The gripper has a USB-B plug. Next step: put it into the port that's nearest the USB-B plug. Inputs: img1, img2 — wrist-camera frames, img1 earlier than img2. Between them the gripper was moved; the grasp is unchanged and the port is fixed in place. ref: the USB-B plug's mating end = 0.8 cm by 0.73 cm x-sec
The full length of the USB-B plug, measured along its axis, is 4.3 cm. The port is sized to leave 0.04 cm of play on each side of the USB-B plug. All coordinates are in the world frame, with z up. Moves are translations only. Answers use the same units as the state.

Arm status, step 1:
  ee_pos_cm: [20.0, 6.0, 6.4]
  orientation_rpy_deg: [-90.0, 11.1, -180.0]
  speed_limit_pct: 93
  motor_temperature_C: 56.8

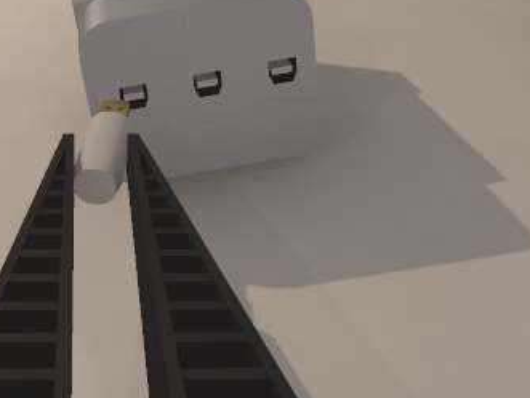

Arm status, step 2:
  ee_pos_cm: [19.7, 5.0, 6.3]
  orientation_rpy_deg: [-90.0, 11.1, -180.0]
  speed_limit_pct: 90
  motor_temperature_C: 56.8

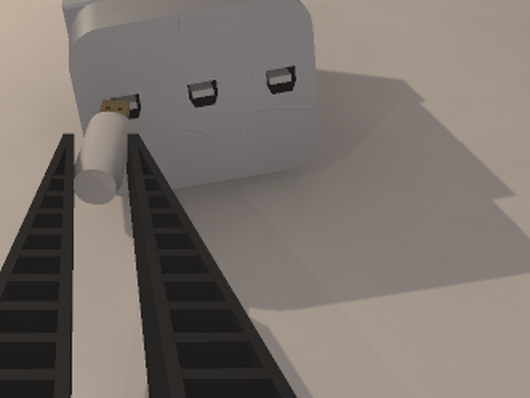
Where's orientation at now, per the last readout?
[-90.0, 11.1, -180.0]
